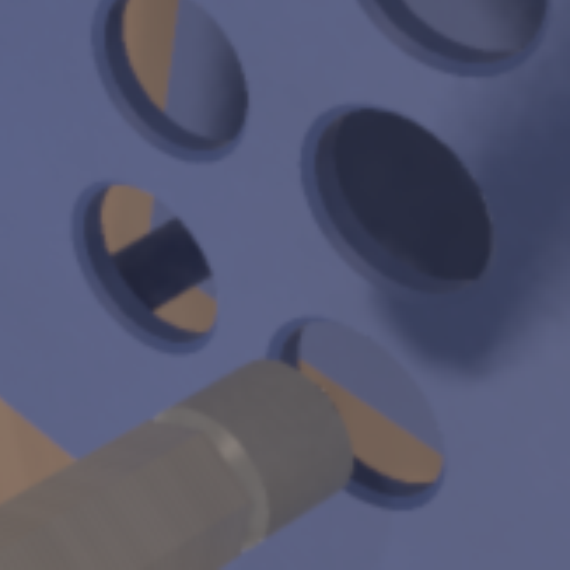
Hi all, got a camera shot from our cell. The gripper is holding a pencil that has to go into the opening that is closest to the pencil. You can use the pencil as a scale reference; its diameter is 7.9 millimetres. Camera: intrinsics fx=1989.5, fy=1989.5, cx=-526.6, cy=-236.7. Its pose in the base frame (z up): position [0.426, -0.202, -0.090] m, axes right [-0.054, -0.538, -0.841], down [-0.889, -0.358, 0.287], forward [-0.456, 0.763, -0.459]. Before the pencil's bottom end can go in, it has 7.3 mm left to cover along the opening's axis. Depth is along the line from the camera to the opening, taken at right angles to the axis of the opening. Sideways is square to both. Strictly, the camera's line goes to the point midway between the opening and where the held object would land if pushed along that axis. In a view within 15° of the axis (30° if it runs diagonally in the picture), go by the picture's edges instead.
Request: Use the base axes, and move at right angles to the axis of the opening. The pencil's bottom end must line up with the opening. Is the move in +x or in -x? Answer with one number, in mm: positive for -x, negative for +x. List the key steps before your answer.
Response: Move down in the image ≈ 1.1 mm, along [-0.47, -0.88, 0.00]
Move away from the camera ≈ 4.9 mm, along [-0.88, 0.47, 0.00]
x: 1.1 × -0.47 + 4.9 × -0.88 = -4.8 mm
=> 4.8
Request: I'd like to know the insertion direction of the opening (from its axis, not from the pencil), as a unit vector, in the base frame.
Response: [0.00, 0.00, -1.00]
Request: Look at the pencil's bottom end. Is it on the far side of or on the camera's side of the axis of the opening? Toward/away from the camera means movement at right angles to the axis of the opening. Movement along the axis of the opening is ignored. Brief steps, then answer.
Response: Leading end at (301, 420), opening at (352, 412)
Gap along the axis ≈ 7.3 mm
Pushed straight in, it lands at (384, 364)
Its miss has a component of 55.6 px towards the camera
Scale that way ≈ 11.41 px/mm
Offset = 55.6 / 11.41 = 4.9 mm
=> camera's side
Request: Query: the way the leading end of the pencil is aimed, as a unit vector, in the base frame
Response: [-0.06, 0.00, -1.00]
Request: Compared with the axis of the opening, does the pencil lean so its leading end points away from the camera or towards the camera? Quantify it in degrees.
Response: away, 3°
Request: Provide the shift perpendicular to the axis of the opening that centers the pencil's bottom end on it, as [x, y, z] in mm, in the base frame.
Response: [-4.8, 1.3, 0.0]
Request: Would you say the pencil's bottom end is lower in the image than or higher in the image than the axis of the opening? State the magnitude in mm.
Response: higher, 1.1 mm
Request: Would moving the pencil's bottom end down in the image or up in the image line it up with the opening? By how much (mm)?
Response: down, 1.1 mm
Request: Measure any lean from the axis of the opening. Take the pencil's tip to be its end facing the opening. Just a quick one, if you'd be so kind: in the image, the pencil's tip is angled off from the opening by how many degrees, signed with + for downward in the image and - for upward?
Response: +2°
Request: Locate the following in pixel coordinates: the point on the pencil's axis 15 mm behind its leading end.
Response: (116, 533)
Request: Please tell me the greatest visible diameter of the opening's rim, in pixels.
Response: 207 px
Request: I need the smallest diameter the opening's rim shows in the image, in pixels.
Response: 119 px
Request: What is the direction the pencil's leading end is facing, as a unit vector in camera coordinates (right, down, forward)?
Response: [0.84, -0.23, 0.48]
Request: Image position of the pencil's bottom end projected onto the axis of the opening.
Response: (270, 468)
